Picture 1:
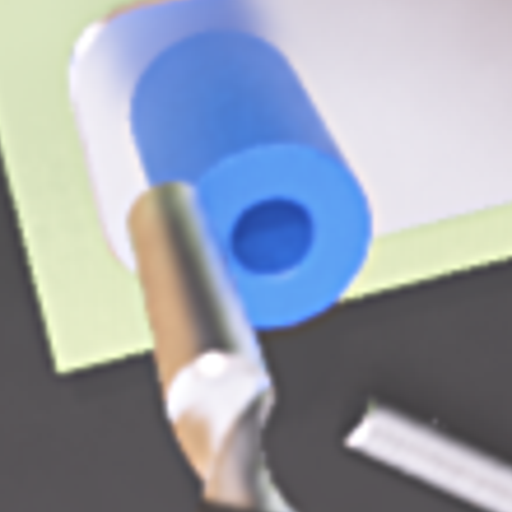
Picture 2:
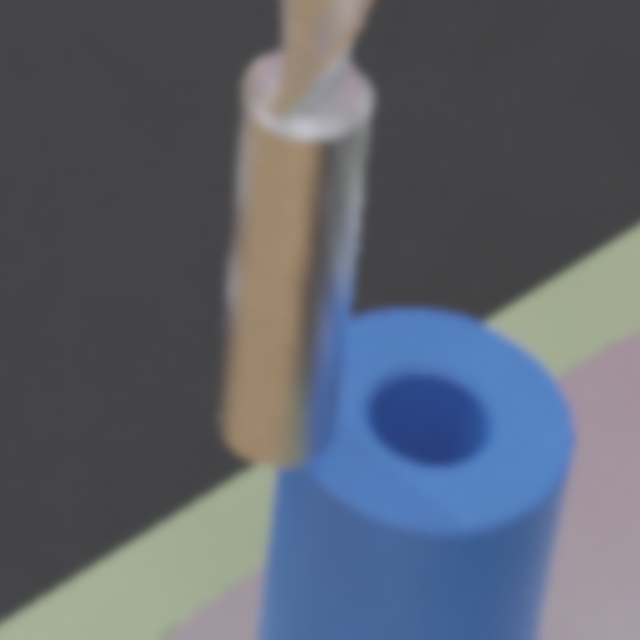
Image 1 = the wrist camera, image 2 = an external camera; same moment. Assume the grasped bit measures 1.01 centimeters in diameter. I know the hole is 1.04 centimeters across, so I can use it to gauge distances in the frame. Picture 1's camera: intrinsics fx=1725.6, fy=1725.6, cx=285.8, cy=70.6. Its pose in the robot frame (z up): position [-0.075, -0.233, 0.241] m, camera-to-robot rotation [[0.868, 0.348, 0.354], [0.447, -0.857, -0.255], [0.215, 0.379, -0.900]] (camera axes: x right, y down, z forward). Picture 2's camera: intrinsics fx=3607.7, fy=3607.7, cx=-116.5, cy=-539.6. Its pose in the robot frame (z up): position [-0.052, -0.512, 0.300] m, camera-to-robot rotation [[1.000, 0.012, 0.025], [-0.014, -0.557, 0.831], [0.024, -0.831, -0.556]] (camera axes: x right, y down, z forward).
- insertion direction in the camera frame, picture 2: [-0.02, 0.83, 0.56]
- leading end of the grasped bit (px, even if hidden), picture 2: (276, 428)
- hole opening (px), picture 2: (430, 415)
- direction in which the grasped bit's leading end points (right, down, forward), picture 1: [-0.19, -0.38, 0.91]

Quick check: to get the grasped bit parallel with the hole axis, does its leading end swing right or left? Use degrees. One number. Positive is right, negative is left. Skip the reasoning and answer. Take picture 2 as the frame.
-1.2

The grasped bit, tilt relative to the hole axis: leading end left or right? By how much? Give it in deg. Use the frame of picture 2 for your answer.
right, 1.2 deg
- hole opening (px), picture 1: (273, 239)
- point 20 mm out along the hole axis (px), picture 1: (312, 325)
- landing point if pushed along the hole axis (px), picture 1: (167, 216)

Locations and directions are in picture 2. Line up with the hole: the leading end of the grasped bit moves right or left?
right
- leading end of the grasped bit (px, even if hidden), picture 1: (168, 217)

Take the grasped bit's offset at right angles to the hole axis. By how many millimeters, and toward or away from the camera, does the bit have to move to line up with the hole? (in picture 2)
4.7 mm away from the camera.
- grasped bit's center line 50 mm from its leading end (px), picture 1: (240, 468)
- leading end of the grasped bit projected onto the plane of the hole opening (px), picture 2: (276, 430)
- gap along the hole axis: 0.2 mm
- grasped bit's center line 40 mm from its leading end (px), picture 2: (308, 82)
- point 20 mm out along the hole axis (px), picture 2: (456, 248)

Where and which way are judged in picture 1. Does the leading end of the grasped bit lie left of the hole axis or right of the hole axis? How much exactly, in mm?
left, 10.6 mm
